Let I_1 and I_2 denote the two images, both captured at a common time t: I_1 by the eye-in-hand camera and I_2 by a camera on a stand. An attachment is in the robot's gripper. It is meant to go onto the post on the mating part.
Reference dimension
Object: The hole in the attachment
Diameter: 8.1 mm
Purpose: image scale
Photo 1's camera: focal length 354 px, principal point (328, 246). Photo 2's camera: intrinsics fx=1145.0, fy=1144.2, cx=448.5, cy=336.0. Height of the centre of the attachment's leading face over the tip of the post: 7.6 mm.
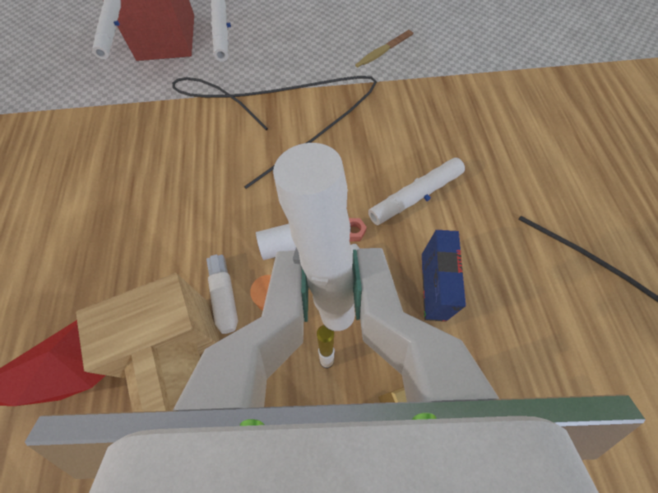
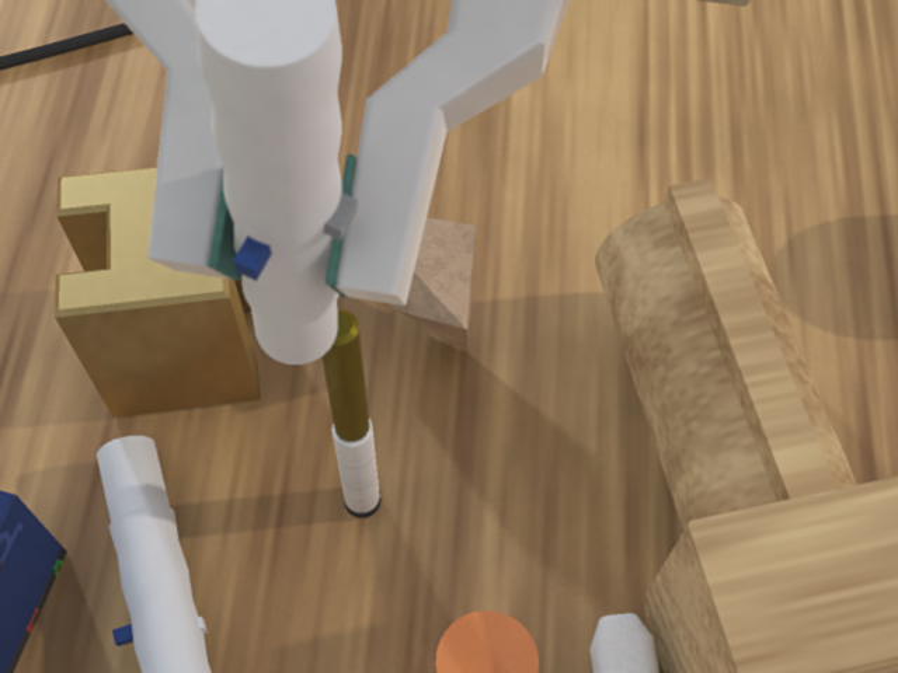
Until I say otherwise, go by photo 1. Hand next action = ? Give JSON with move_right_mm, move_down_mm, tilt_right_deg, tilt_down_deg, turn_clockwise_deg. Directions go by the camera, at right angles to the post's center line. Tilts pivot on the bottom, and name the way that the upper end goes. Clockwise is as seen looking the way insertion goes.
{"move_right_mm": -5.3, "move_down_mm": 6.1, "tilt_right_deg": 5, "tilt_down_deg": 6, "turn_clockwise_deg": 0}
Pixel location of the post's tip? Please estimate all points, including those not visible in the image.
(325, 332)
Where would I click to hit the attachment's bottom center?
(337, 314)
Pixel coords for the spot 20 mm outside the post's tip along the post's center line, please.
(324, 322)
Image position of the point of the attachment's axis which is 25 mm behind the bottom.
(332, 290)
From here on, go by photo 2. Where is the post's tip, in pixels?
(337, 324)
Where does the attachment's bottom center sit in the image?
(296, 327)
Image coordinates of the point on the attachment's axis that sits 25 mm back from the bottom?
(290, 265)
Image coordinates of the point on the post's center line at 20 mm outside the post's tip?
(329, 265)
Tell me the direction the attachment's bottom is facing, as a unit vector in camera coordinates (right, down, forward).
[-0.09, 0.37, 0.93]
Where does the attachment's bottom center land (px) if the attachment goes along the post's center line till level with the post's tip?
(300, 347)
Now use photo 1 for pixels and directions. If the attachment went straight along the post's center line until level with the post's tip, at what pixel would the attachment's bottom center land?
(337, 318)
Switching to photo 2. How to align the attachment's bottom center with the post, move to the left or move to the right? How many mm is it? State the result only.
7.2 mm right
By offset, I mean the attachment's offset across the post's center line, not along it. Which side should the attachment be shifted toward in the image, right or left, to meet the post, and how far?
Right, 7.2 mm
